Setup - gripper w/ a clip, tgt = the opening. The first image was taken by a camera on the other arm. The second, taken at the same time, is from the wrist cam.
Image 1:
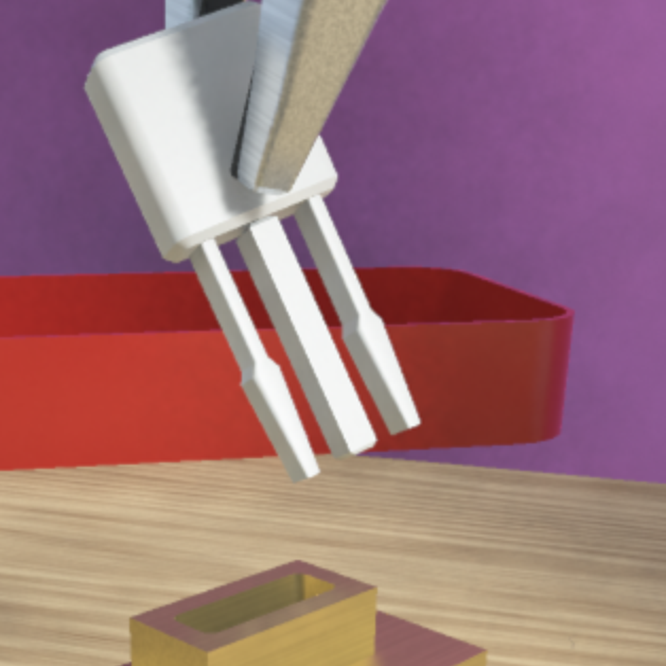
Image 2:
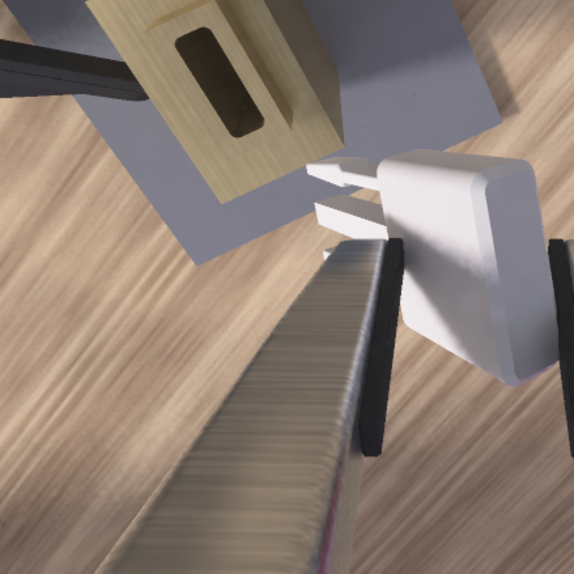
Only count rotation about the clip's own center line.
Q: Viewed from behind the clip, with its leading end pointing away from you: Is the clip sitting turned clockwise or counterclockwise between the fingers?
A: Counterclockwise
